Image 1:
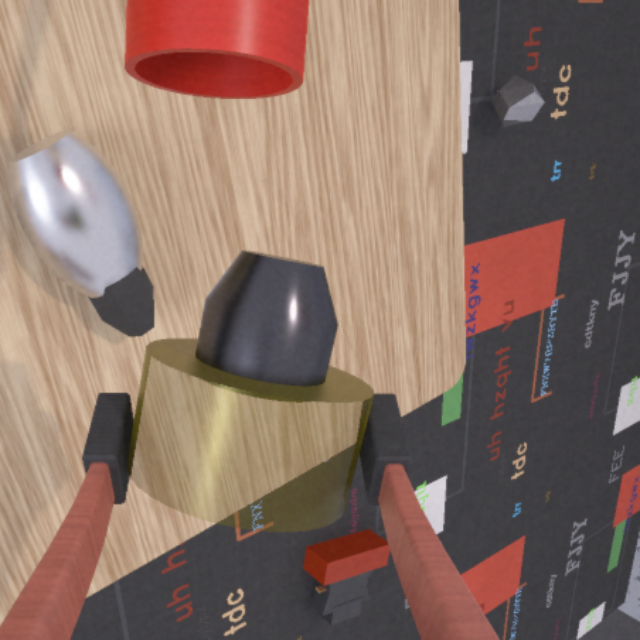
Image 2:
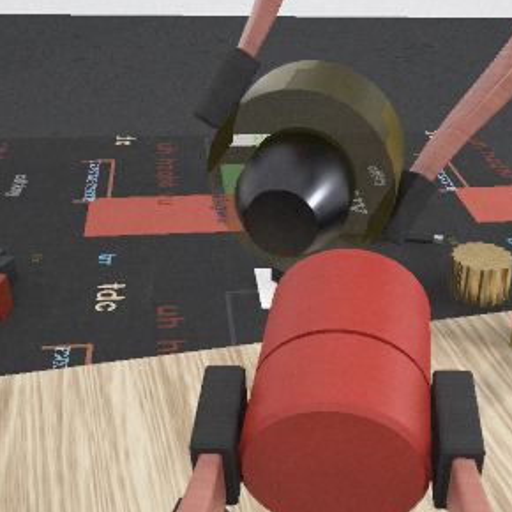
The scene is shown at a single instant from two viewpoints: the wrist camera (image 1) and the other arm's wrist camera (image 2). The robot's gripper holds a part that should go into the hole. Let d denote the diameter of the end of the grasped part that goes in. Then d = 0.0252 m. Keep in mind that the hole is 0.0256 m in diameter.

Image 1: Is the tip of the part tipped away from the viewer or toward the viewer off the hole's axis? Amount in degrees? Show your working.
If it were straight, the part would be seen about 89° from end-on
It's seen about 92° from end-on
Its rear end leans 92 - 89 = 3° away from the viewer, so its tip points toward the viewer
So: Toward, 3 degrees

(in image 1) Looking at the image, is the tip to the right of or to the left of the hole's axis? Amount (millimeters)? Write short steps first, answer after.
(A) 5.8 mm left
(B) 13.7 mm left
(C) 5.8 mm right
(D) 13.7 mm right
Tip at (282, 258), hole at (214, 76)
Gap along the axis ≈ 28.1 mm
Pushed straight in, it lands at (294, 95)
Its miss has a component of 81.2 px to the right
Scale that way ≈ 5.92 px/mm
Offset = 81.2 / 5.92 = 13.7 mm
So: D

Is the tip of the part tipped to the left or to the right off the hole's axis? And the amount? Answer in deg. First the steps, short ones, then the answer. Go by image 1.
Tip at (282, 258)
30 mm back along its center line: (250, 413)
If it were straight, that would be at (271, 417)
The difference has a component of 20.3 px to the left
At about 5.21 px/mm, that's 20.3 / 5.21 = 3.9 mm
Its rear end leans asin(3.9 / 30) = 7° that way, so its tip points to the right
So: Right, 7 degrees

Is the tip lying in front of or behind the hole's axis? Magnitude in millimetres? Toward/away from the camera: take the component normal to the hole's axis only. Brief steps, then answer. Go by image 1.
Image 1: tip at (282, 258), hole at (214, 76)
Image 2: tip at (281, 224), hole at (350, 315)
Let g be the gap along the axis, d the offset away from image 1's camera, and s the offset to the right in image 1
s ≈ 13.7 mm
In image 1 it looks 29.2 mm out along the axis: 0.97 g + 0.25 d - 0.01 s = 29.2
In image 2 it looks 17.3 mm out along the axis: 0.62 g - 0.67 d + 0.42 s = 17.3
Solving: g = 28.0 mm, d = 8.7 mm
So: Behind, 8.7 mm
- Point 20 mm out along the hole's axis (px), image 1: (207, 203)
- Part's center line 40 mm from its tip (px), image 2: (315, 154)
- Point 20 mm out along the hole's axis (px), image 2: (357, 253)
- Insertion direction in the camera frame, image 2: [-0.07, 0.65, -0.75]
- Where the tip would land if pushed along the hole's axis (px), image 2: (261, 306)

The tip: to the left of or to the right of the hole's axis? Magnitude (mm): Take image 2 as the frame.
Left, 16.2 mm

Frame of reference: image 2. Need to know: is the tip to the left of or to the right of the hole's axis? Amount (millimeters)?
Left, 16.2 mm
